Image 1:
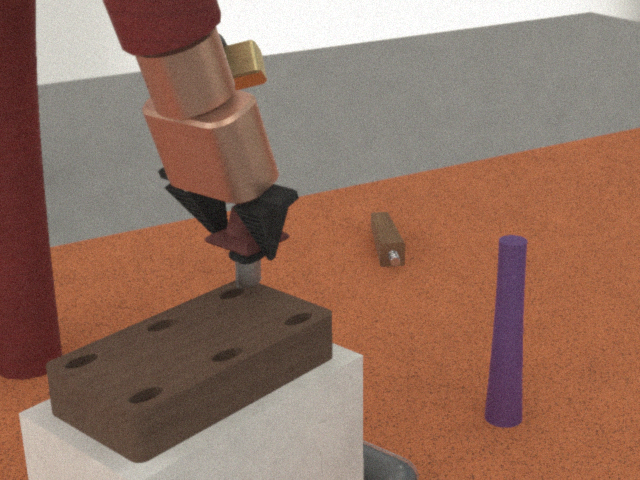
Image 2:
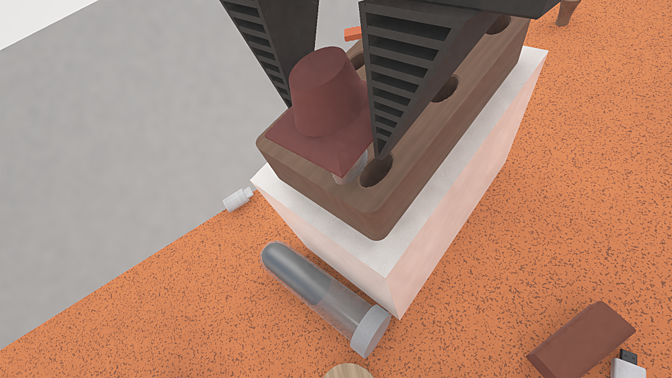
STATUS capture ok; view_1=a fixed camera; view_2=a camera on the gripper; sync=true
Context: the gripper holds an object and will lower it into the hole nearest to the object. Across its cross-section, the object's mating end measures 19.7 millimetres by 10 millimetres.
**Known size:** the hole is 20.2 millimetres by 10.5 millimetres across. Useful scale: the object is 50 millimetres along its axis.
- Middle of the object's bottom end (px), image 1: [248, 283]
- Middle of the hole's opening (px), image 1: [233, 292]
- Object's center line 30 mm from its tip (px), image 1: [247, 238]
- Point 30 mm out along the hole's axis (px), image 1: [230, 247]
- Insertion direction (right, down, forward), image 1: [0.02, 0.93, 0.38]
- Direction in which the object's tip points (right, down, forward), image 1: [0.01, 0.93, 0.38]
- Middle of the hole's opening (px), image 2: [376, 169]
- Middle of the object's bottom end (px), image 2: [351, 167]
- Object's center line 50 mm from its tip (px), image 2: [317, 67]
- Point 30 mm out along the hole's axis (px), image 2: [365, 119]
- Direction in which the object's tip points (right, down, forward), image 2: [0.24, 0.52, 0.82]
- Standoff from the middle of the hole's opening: 5.4 mm
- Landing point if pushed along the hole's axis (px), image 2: [354, 175]
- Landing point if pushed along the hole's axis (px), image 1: [249, 291]
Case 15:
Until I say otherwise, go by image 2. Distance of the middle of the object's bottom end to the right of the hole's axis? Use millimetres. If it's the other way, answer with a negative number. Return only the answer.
-9.9
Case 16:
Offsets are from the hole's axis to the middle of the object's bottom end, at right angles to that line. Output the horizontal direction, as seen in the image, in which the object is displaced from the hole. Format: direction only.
left
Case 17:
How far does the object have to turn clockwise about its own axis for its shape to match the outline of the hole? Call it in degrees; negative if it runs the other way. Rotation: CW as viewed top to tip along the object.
+2
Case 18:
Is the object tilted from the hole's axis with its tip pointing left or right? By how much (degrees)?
Right, 1°
